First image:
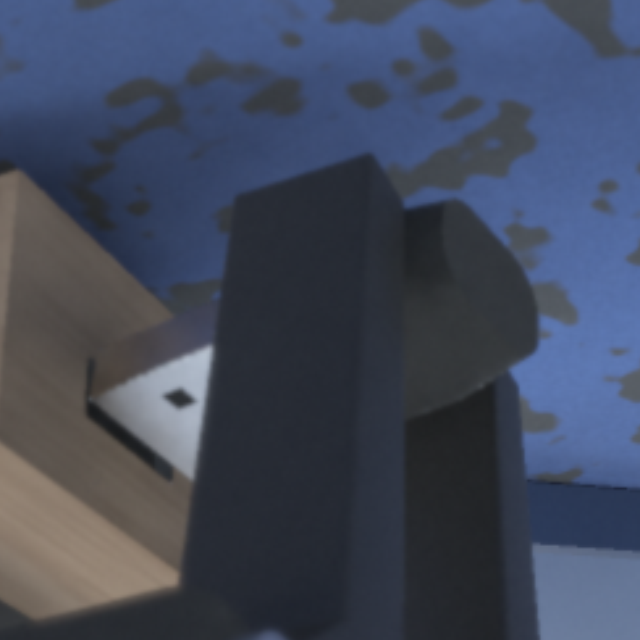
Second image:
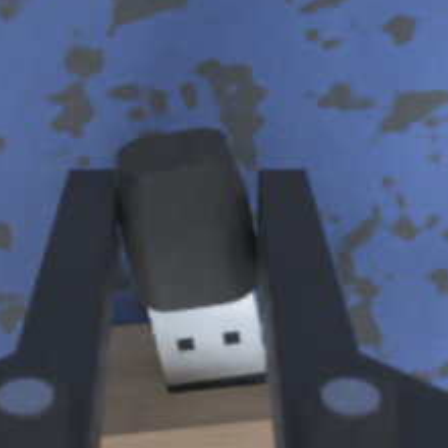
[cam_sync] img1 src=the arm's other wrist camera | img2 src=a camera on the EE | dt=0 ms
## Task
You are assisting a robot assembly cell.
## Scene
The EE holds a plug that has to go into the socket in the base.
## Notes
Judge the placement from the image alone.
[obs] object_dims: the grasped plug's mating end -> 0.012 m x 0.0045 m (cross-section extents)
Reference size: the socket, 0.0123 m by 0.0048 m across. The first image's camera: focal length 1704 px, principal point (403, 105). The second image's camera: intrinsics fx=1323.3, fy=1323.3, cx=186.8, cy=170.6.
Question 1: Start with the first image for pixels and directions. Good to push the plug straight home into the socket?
Not yet. Tilt the plug's rear end 5 degrees toward the bottom of the picture and 9 degrees away from the viewer, pivoting on its tip. Twist it 9 degrees anticlockwise, as seen from its rear end. Then push it straight in.

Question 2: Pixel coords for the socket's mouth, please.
(131, 421)

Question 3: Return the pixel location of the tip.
(145, 417)

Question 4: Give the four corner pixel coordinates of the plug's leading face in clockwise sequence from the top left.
(96, 348), (200, 433), (193, 484), (86, 399)

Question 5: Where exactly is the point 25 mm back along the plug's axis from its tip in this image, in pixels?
(433, 300)

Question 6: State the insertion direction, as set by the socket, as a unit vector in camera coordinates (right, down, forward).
[-0.92, 0.30, 0.27]

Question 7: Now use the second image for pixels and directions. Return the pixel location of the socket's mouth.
(216, 376)

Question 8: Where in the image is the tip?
(216, 367)

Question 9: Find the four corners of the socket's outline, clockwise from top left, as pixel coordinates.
(161, 369), (263, 359), (272, 383), (167, 394)

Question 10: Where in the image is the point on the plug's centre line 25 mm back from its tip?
(178, 187)

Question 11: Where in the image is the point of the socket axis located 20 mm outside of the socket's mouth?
(218, 229)

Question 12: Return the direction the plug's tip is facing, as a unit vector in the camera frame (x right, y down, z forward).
[0.17, 0.85, 0.49]

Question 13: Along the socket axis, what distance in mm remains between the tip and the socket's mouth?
1 mm

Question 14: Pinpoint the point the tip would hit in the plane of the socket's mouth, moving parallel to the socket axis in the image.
(216, 376)

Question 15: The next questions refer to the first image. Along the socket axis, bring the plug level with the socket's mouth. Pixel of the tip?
(131, 421)
